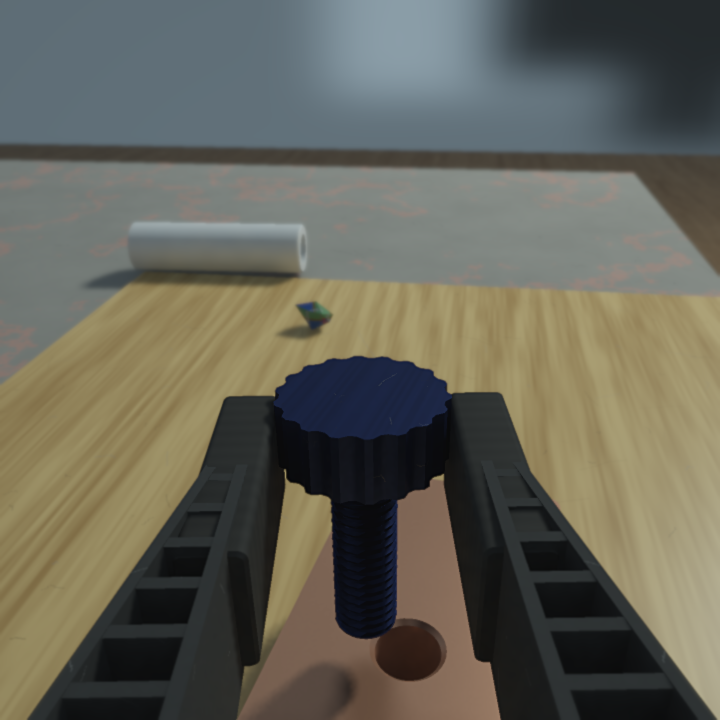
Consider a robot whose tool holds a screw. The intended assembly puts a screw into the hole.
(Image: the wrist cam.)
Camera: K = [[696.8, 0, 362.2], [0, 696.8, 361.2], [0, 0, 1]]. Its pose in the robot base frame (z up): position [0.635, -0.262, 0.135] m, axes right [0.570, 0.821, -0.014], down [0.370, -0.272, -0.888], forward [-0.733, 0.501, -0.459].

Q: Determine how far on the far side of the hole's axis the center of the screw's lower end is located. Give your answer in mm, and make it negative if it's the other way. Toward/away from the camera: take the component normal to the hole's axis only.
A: -0.8
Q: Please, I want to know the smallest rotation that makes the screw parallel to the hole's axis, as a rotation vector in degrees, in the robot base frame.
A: [1, 2, 0]
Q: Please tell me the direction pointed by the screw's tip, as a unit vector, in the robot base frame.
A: [0.03, -0.02, -1.00]
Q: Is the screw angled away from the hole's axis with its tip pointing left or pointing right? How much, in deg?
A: 0 degrees
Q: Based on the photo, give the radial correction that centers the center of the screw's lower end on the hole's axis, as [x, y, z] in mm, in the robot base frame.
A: [4.2, 7.1, 0.0]
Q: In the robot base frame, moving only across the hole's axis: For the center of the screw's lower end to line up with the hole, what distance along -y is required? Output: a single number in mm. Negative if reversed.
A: -7.1
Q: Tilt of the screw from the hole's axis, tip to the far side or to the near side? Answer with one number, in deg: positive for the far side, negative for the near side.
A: -2
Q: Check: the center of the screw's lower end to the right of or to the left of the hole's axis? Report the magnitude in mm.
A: 8.2 mm left
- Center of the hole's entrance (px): (407, 648)
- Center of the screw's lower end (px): (366, 616)
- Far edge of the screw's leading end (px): (366, 595)
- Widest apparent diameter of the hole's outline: 67 px
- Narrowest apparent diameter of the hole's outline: 55 px
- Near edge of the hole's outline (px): (408, 677)
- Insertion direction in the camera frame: [0.01, 0.89, 0.46]
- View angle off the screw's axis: 45 degrees
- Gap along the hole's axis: 9.5 mm
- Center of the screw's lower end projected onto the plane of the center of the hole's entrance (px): (366, 651)
